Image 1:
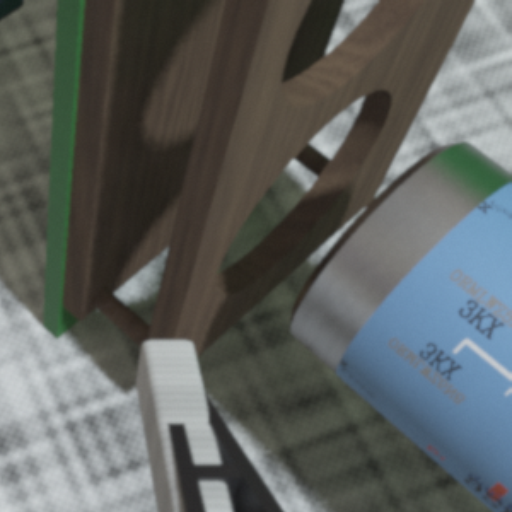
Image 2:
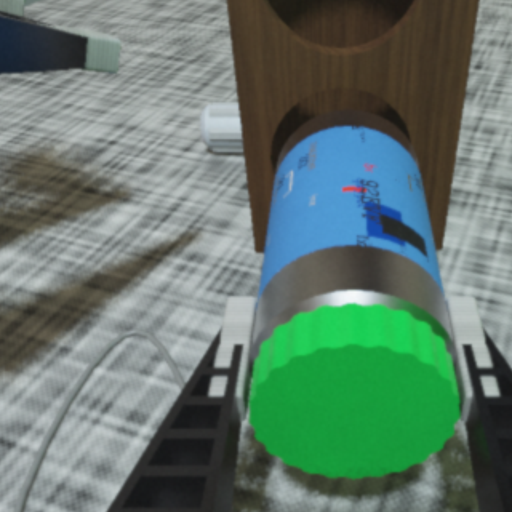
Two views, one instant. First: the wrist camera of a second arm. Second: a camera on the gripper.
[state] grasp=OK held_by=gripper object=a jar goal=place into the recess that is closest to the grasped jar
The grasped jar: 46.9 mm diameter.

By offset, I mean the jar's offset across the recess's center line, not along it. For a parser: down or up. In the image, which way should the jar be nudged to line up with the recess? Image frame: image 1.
down
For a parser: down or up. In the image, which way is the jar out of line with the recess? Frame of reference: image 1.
up
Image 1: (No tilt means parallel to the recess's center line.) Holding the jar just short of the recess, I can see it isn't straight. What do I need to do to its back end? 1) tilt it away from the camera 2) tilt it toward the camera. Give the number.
1
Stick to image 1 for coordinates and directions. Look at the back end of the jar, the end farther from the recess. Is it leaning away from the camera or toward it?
Toward it
